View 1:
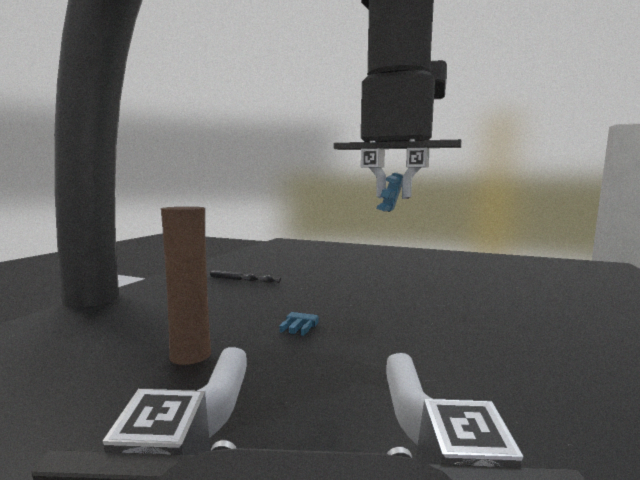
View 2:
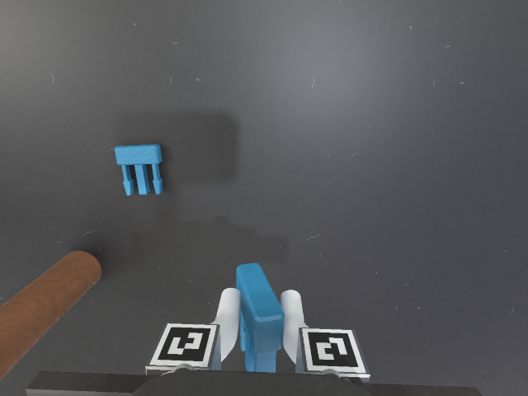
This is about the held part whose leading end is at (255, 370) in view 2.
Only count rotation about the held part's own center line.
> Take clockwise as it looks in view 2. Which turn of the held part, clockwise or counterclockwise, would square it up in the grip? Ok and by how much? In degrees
clockwise, 17°
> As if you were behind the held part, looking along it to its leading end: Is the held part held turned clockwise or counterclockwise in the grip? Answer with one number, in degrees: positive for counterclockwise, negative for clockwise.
17
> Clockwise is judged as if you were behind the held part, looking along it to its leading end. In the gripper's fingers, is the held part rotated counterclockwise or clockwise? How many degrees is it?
counterclockwise, 17°
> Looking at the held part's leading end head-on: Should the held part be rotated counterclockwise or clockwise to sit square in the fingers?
counterclockwise
